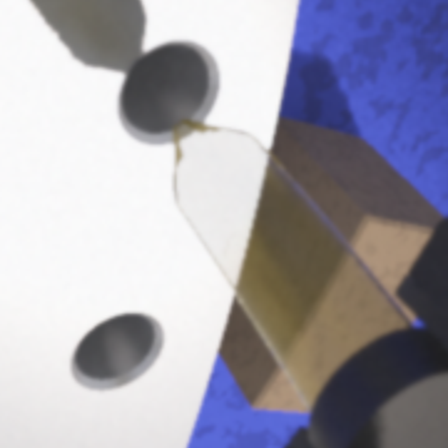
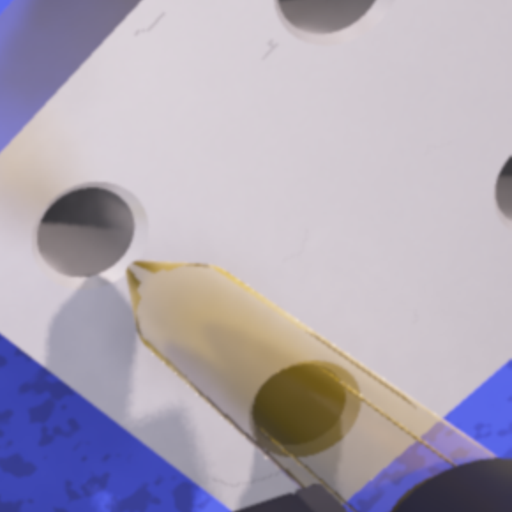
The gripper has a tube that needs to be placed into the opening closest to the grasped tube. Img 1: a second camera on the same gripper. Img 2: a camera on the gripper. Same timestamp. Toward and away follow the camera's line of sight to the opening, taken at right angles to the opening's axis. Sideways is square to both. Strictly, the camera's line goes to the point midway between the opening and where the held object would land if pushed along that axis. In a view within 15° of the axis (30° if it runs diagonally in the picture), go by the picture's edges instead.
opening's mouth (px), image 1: (169, 93)
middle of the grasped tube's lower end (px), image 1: (183, 130)
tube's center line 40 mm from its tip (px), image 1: (370, 380)
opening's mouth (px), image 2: (89, 236)
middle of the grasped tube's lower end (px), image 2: (137, 271)
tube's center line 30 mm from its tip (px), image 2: (345, 436)
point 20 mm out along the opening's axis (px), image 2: (189, 315)
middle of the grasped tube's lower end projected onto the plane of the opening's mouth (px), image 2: (102, 243)
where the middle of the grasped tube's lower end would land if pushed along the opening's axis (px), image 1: (155, 97)
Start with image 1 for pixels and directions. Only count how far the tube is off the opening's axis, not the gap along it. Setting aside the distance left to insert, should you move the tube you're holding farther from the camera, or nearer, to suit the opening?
Farther
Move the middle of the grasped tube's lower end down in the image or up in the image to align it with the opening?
up
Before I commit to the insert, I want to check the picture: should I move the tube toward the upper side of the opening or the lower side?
Move it toward the upper side in the picture.
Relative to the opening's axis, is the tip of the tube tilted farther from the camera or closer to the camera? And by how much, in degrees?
farther, 1 degree
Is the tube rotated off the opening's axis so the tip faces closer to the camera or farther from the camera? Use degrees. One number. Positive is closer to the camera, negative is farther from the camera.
-1
